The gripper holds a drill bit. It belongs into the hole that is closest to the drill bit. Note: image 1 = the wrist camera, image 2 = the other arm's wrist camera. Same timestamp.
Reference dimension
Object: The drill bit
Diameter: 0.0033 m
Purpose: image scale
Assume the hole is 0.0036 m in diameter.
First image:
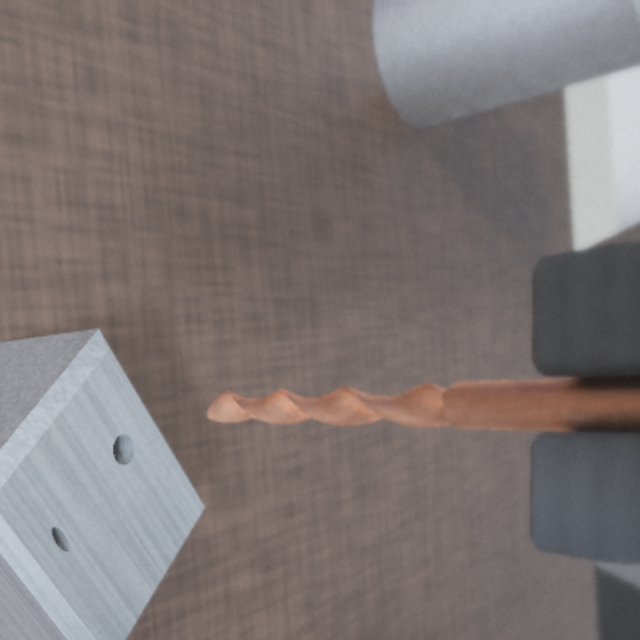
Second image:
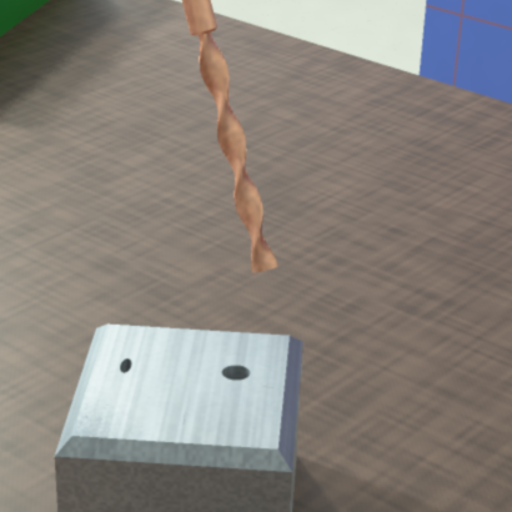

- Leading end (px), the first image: (217, 406)
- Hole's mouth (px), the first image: (123, 449)
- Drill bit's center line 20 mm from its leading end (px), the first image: (359, 405)
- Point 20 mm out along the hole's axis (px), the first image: (278, 451)
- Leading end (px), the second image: (265, 269)
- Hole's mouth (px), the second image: (236, 372)
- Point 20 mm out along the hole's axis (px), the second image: (239, 230)
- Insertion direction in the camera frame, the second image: [-0.03, 0.84, 0.54]
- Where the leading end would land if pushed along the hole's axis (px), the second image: (261, 359)
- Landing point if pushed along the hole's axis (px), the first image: (122, 410)

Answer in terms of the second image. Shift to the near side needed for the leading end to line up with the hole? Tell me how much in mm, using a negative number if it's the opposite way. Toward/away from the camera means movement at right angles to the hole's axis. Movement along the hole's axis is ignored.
3.3

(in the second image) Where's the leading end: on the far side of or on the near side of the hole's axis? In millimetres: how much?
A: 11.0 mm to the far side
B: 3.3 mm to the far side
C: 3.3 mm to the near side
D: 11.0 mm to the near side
B

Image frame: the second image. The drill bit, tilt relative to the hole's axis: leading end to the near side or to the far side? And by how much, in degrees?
Near side, 14°

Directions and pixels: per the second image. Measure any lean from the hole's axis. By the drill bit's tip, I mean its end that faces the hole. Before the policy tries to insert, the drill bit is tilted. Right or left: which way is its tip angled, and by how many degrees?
Right, 16 degrees

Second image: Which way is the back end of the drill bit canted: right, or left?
It's canted left.

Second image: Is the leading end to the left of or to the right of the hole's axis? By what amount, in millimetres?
Right, 3.2 mm

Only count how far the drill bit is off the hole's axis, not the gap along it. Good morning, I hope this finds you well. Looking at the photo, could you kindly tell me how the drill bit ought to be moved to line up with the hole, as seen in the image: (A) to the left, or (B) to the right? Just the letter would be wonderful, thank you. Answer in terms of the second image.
A

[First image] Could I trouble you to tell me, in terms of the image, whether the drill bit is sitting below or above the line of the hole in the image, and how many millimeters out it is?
Above, 4.6 mm

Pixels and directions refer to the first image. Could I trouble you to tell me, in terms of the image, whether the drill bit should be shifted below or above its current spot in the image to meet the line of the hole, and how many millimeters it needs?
Below, 4.6 mm
